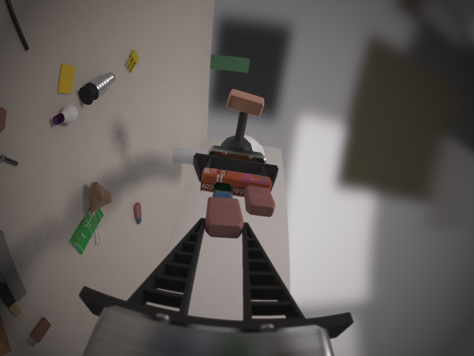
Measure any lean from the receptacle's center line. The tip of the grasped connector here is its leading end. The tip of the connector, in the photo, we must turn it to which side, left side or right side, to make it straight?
right

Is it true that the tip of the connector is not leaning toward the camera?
Yes

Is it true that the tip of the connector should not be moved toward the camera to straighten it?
No
